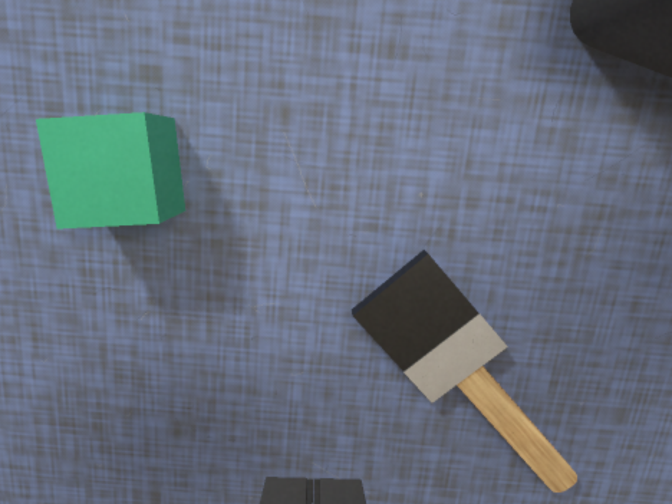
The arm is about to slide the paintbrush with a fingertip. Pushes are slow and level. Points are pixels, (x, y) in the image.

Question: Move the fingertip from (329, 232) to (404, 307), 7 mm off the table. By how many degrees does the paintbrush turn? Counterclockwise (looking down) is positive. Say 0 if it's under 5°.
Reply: 0
